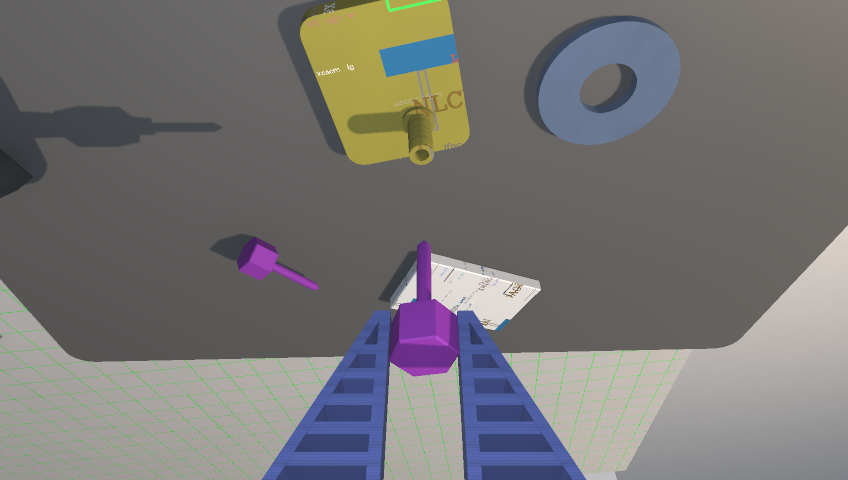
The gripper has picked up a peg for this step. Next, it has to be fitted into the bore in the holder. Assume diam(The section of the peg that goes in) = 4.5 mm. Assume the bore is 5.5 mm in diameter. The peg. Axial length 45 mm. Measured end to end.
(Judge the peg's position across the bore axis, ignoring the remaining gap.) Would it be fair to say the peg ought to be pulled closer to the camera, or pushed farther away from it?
pulled
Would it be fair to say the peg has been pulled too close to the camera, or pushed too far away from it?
pushed
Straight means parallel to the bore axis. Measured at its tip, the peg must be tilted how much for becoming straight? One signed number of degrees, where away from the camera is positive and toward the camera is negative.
-6°
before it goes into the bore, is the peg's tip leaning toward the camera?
no
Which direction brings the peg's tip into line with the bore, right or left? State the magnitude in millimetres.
1.5 mm right
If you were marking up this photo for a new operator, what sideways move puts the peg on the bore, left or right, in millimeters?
Right, 1.5 mm
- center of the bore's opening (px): (421, 155)
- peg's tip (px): (423, 241)
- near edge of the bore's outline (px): (421, 149)
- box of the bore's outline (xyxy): [414, 149, 429, 160]
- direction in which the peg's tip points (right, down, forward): [0.00, -0.68, 0.74]
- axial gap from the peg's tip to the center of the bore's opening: 41.6 mm
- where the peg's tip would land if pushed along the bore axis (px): (418, 159)
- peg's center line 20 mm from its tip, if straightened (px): (427, 291)
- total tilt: 6°
